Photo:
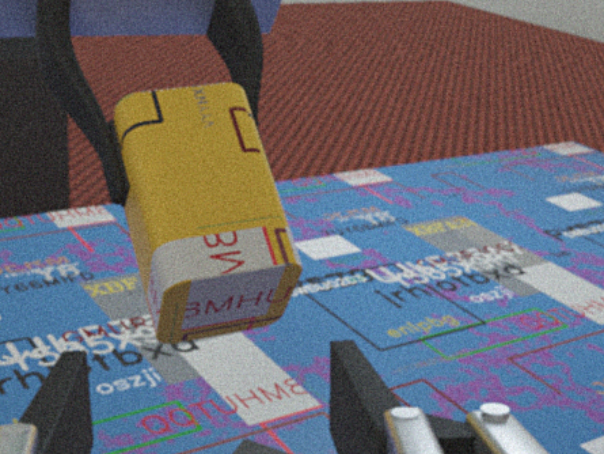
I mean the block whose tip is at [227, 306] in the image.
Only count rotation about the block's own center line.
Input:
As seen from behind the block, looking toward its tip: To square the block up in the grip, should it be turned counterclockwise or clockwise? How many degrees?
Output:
6 degrees counterclockwise
